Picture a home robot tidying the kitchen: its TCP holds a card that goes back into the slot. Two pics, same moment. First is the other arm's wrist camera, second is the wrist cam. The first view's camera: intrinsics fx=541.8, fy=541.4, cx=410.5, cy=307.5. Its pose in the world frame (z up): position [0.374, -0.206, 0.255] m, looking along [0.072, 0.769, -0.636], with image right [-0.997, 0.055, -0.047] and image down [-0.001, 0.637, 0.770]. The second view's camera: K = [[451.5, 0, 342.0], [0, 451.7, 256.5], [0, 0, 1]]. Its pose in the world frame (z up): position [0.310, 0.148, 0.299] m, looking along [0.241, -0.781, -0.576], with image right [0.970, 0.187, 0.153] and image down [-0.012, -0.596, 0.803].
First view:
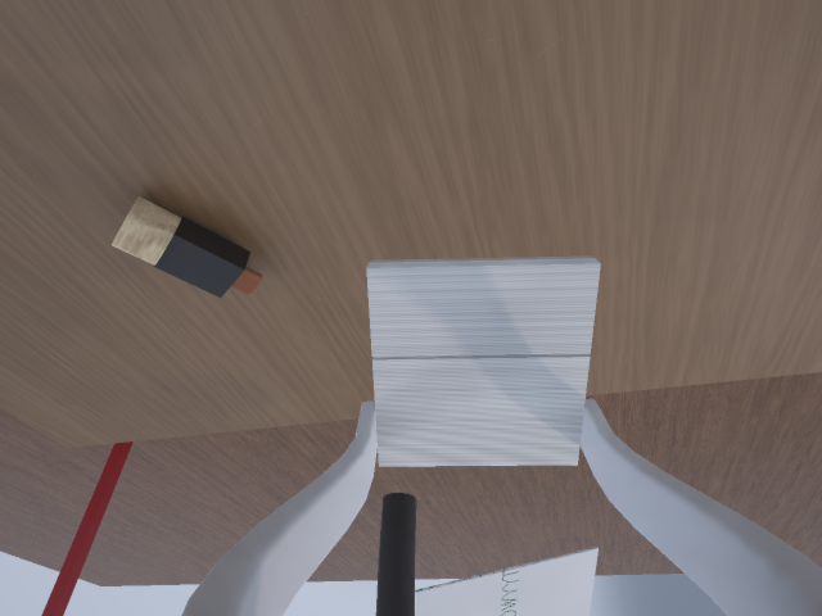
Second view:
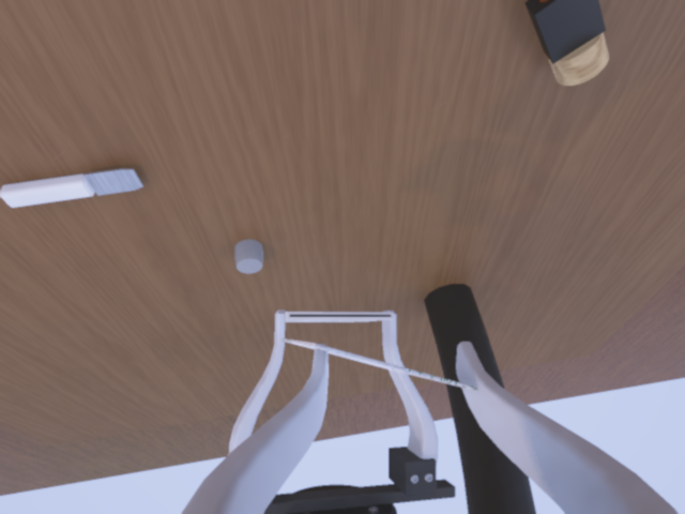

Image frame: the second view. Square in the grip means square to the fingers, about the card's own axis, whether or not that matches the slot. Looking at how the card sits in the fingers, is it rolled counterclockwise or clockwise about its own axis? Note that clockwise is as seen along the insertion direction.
Clockwise
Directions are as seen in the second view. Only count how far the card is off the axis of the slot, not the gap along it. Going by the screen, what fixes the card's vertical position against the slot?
Bring it higher
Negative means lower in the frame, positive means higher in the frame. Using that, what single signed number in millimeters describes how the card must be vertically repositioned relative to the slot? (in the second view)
+19 mm
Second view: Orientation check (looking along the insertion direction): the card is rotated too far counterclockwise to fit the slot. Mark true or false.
False
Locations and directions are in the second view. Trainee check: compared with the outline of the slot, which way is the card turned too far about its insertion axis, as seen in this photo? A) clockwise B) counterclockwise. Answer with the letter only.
A
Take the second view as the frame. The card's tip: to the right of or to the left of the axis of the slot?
Left
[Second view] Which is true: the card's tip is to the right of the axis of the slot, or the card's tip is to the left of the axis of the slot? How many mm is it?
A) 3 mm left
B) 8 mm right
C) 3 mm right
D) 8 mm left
D
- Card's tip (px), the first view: (510, 568)
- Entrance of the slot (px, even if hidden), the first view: (477, 462)
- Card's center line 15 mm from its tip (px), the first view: (507, 606)
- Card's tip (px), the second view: (336, 354)
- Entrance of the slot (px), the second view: (341, 315)
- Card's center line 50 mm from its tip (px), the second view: (367, 361)
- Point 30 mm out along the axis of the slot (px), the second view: (357, 313)
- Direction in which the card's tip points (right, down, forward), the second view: [-0.24, 0.16, 0.96]
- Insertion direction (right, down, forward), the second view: [-0.24, 0.16, 0.96]
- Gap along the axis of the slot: 21 mm
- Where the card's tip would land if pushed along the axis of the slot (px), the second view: (327, 352)
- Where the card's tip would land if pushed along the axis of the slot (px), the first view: (513, 508)
